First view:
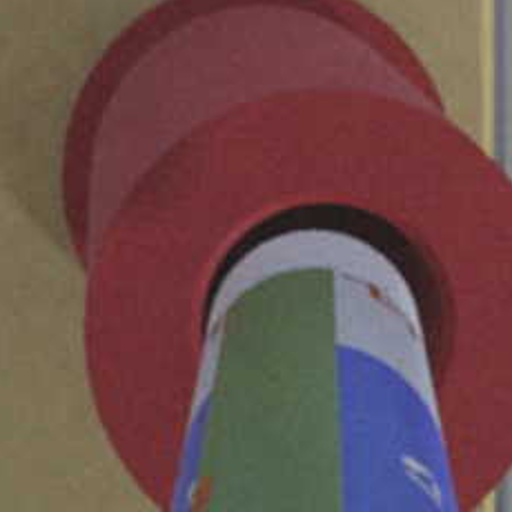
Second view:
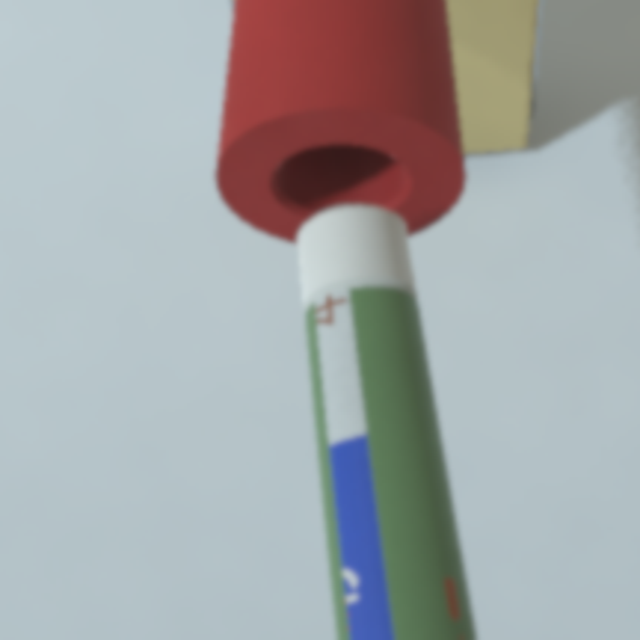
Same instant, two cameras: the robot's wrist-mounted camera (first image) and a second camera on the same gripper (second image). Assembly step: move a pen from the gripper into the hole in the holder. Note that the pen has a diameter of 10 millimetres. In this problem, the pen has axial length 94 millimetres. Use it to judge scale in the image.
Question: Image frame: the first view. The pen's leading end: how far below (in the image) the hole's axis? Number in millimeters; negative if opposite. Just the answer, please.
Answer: -0.8

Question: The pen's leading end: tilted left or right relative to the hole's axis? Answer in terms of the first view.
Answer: right

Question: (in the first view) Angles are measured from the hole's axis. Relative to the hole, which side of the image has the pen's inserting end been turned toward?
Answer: Right

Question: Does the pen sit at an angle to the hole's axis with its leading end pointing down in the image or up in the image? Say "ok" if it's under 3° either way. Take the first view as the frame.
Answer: ok

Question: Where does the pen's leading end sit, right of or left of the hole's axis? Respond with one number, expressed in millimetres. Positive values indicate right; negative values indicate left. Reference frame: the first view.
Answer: -0.9

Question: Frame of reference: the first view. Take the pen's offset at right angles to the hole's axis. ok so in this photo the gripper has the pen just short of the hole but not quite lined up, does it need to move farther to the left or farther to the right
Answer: farther to the right
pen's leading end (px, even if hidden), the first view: (314, 332)
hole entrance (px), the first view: (323, 327)
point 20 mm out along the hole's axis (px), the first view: (371, 443)
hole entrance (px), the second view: (340, 185)
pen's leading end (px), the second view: (351, 227)
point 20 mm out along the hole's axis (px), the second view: (341, 372)
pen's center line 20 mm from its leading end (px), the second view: (376, 420)
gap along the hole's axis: 4.4 mm
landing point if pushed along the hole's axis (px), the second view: (350, 189)
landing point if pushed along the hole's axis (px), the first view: (305, 311)
